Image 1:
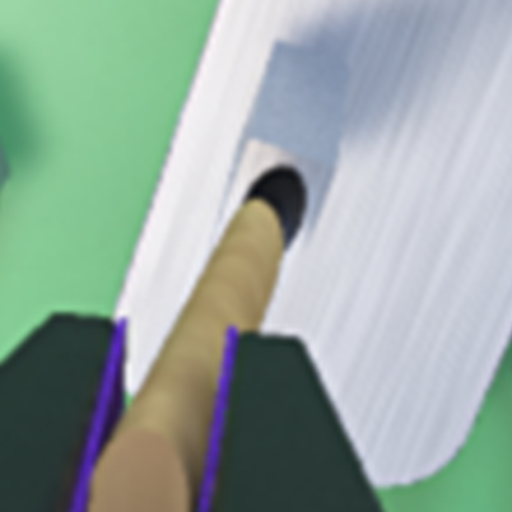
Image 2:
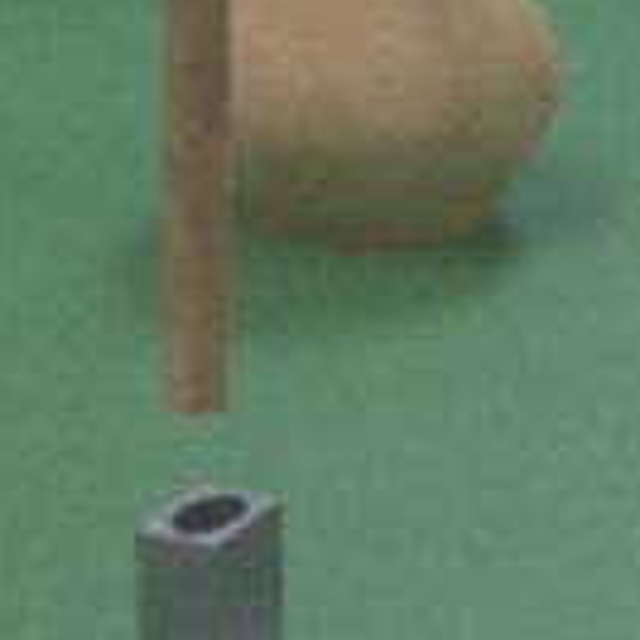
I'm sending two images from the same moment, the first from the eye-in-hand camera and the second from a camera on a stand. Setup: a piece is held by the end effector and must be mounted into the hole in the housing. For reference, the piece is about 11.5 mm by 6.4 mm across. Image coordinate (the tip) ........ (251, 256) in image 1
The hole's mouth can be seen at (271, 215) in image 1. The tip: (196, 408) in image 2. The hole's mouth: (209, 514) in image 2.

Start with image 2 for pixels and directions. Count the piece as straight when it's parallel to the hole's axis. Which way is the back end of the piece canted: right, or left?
It's canted right.
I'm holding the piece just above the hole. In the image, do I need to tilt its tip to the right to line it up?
Yes
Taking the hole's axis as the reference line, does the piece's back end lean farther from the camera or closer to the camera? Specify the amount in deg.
farther, 11°
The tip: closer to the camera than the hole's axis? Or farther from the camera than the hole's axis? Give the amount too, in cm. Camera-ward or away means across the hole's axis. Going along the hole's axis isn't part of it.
farther, 0.05 cm
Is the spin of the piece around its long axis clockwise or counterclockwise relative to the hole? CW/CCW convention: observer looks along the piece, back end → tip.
counterclockwise
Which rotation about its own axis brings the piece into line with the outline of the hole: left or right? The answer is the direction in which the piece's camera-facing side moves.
left
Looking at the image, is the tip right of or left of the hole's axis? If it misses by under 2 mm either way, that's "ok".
ok
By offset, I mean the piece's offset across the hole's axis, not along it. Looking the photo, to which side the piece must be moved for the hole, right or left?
Right
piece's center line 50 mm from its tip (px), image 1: (189, 398)
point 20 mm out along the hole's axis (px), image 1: (255, 294)
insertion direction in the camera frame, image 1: [0.07, -0.37, 0.93]
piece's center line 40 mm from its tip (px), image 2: (197, 16)
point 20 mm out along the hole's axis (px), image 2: (204, 335)
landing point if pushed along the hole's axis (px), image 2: (199, 512)
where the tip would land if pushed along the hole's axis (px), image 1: (260, 211)
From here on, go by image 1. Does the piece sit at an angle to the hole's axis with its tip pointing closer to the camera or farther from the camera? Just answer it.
farther
